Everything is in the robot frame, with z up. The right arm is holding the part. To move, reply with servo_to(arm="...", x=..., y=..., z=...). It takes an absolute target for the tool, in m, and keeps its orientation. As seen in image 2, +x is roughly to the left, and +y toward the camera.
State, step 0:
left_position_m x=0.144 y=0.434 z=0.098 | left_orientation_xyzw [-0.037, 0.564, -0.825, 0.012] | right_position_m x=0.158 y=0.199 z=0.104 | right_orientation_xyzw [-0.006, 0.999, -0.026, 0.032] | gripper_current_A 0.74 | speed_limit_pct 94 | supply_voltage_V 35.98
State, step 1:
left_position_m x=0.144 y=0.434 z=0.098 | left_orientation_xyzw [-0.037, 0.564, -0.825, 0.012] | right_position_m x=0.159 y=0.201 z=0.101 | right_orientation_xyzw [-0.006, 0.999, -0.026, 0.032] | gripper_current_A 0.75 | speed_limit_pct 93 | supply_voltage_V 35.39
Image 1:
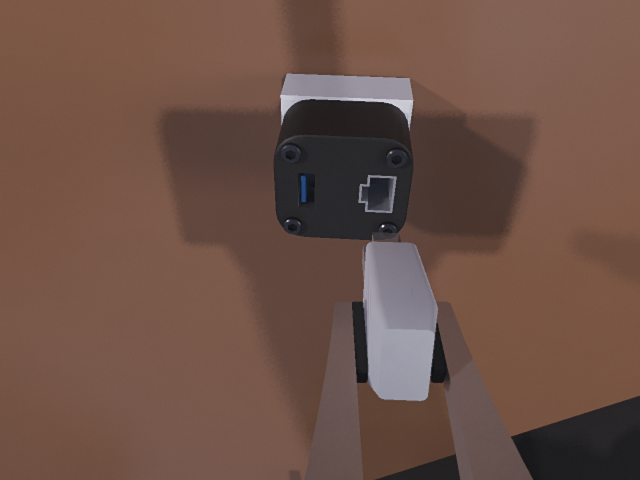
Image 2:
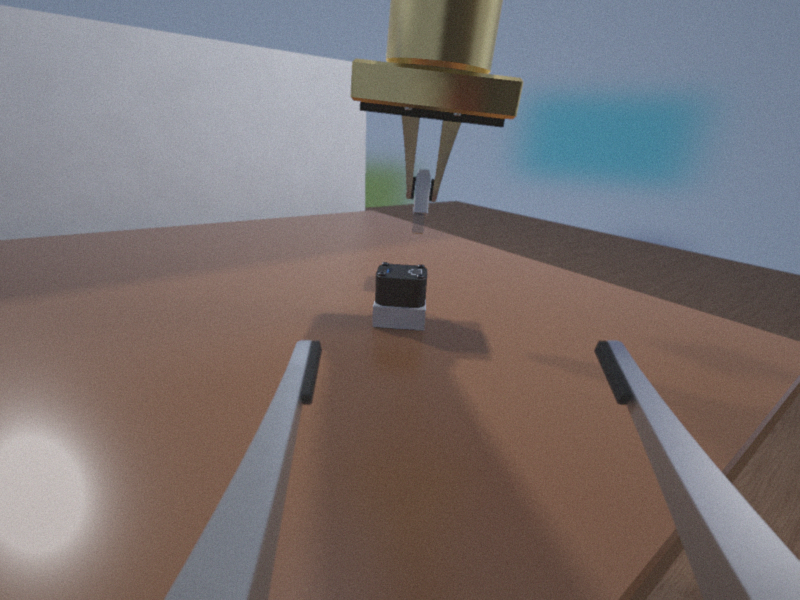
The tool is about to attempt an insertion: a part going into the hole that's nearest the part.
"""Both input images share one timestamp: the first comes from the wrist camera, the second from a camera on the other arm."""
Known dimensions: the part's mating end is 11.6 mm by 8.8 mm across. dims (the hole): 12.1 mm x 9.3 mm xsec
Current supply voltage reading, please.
35.39 V
